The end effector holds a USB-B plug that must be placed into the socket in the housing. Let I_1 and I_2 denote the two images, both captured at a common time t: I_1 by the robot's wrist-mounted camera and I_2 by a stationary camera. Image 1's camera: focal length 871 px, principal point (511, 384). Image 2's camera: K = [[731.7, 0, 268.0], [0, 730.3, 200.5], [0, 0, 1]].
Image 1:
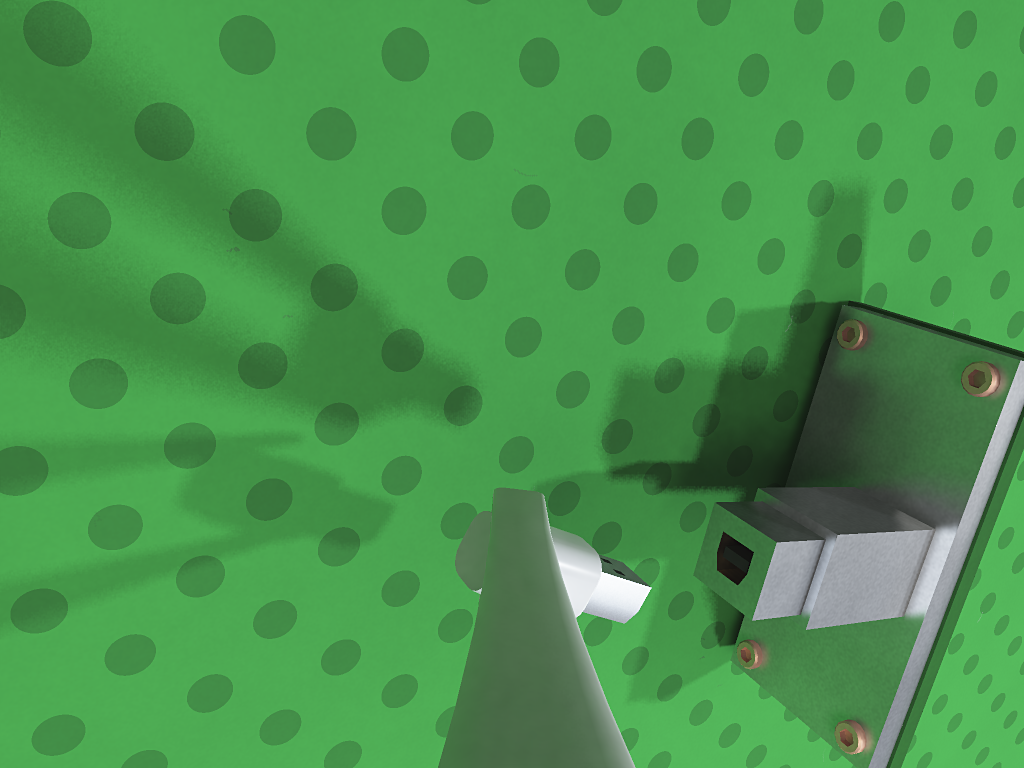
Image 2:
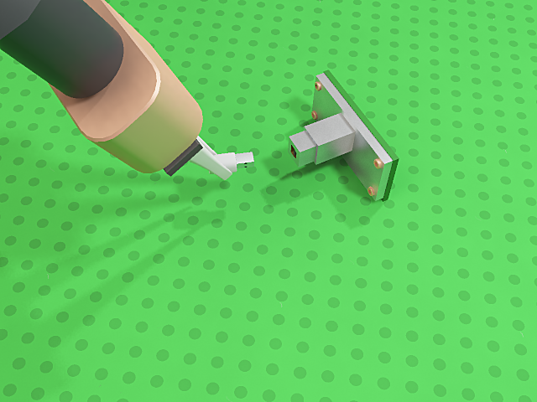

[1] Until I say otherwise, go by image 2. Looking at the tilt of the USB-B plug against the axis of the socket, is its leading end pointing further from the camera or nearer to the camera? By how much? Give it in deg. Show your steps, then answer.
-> If it were straight, the USB-B plug would be seen about 73° from end-on
It's seen about 84° from end-on
Its rear end leans 84 - 73 = 11° further from the camera, so its leading end points nearer to the camera
Answer: 11° nearer
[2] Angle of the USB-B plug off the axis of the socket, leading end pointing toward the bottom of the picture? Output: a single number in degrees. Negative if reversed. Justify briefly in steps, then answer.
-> Leading end at (253, 159)
20 mm back along its center line: (223, 163)
If it were straight, that would be at (226, 170)
The difference has a component of 7.0 px toward the top of the picture
At about 1.51 px/mm, that's 7.0 / 1.51 = 4.6 mm
Its rear end leans asin(4.6 / 20) = 13° that way, so its leading end points toward the bottom of the picture
Answer: 13
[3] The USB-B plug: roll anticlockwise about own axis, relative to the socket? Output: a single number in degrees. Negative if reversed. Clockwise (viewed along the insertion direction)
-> -1
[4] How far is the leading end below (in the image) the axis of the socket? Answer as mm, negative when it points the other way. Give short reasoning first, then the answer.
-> Leading end at (253, 159), socket at (293, 152)
Gap along the axis ≈ 31.3 mm
Pushed straight in, it lands at (294, 144)
Its miss has a component of 7.1 px toward the top of the picture
Scale that way ≈ 1.46 px/mm
Offset = 7.1 / 1.46 = 4.9 mm
Answer: -4.9
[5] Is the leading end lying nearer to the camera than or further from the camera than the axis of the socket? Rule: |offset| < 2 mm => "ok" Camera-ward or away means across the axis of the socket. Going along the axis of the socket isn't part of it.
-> Nearer
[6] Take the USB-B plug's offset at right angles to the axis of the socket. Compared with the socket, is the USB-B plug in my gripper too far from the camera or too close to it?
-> It's too close to the camera.
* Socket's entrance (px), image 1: (732, 559)
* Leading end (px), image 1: (626, 594)
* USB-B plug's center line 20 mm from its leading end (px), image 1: (533, 566)
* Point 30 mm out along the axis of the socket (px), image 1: (604, 568)
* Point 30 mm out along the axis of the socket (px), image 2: (254, 166)
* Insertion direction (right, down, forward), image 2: [0.89, -0.36, 0.29]
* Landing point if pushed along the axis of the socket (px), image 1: (764, 582)
